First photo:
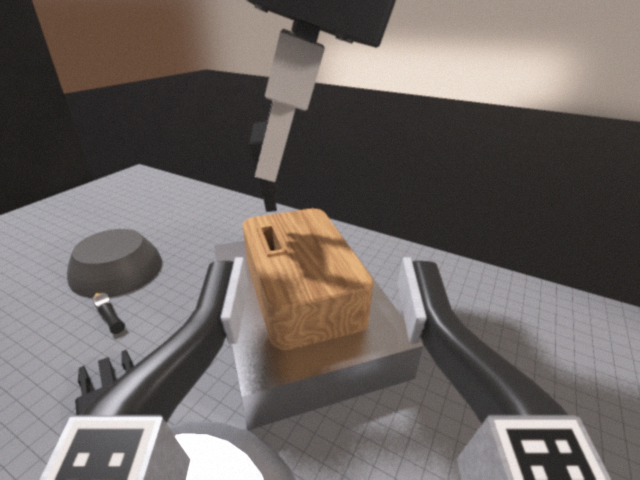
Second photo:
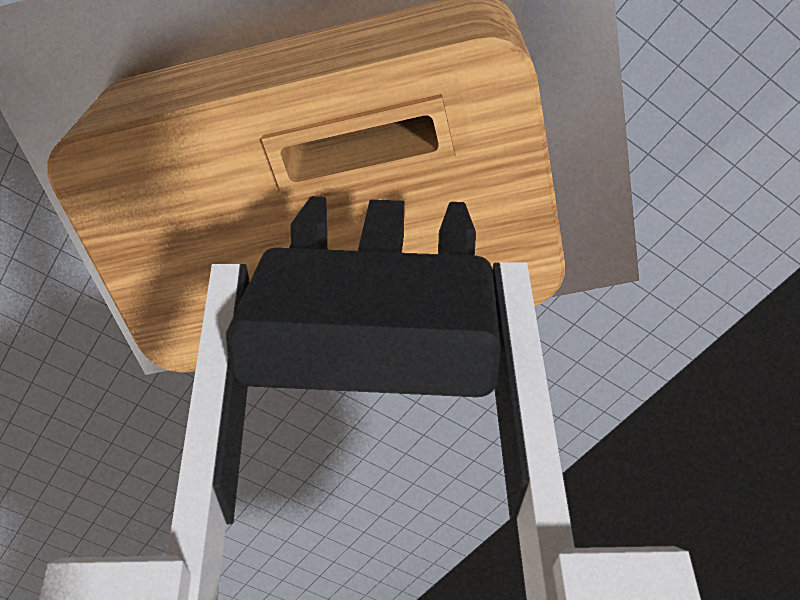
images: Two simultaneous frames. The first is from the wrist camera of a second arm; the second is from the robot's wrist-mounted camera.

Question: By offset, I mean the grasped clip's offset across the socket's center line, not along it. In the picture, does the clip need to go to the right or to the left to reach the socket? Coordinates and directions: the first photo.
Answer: It needs to go to the left.
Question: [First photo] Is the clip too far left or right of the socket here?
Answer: right
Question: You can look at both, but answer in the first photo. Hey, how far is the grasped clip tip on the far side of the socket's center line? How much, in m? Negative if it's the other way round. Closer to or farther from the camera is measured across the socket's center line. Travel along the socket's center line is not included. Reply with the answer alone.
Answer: +0.006
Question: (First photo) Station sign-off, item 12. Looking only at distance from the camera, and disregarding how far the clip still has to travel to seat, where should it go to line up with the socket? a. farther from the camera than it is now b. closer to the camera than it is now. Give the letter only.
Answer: b
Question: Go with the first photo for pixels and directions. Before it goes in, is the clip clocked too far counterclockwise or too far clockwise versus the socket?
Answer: clockwise
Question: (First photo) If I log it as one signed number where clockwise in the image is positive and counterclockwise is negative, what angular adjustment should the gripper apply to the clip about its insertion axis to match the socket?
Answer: -15°
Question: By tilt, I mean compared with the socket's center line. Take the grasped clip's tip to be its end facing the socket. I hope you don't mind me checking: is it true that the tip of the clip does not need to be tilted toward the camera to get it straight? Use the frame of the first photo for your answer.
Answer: No
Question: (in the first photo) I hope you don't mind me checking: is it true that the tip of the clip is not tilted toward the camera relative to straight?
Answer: Yes
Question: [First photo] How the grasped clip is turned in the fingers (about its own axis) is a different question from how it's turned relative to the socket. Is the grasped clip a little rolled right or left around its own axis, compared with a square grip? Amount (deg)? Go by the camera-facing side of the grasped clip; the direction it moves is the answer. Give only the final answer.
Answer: 0 deg
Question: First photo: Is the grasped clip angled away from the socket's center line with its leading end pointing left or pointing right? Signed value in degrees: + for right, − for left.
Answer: +6
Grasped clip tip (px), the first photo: (271, 200)
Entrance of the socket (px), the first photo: (271, 237)
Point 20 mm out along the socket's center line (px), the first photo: (269, 212)
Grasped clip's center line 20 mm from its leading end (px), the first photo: (267, 173)
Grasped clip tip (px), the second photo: (387, 217)
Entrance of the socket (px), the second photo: (359, 149)
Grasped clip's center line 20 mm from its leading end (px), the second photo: (378, 267)
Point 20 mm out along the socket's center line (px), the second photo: (353, 194)
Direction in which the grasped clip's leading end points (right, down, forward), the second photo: [0.05, -0.48, 0.87]
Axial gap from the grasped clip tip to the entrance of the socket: 0.025 m
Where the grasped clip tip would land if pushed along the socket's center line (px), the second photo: (389, 157)
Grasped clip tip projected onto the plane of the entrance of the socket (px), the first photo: (273, 233)
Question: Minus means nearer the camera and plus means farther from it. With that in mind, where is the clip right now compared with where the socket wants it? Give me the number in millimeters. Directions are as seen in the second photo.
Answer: +1 mm
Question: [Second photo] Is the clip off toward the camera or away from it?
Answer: away
